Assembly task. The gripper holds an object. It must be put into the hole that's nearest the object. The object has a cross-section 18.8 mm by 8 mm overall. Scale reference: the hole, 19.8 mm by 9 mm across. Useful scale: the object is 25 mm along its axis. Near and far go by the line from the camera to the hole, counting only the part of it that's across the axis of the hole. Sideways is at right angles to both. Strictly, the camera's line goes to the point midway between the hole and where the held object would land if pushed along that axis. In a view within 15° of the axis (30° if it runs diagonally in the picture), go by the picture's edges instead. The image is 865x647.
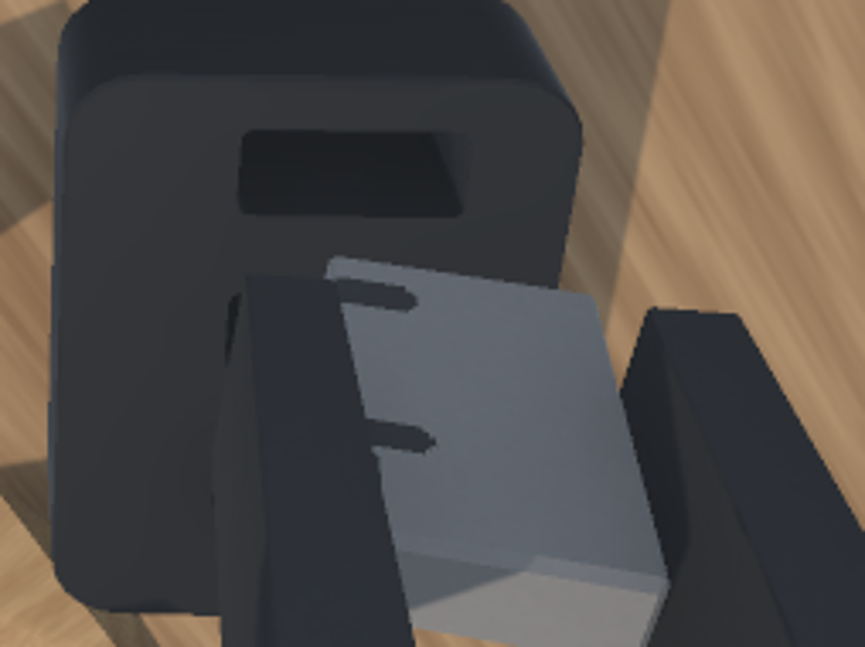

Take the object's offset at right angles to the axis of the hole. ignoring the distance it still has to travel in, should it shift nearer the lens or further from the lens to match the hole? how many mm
further from the lens, 2.7 mm
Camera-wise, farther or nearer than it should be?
Nearer
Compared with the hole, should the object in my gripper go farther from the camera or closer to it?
It should go farther from the camera.
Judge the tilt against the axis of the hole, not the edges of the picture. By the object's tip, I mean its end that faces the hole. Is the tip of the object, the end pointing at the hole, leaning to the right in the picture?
Yes
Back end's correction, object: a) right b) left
a
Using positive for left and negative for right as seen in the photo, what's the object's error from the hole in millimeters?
-3.6 mm
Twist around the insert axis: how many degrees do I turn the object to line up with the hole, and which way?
4°, counterclockwise
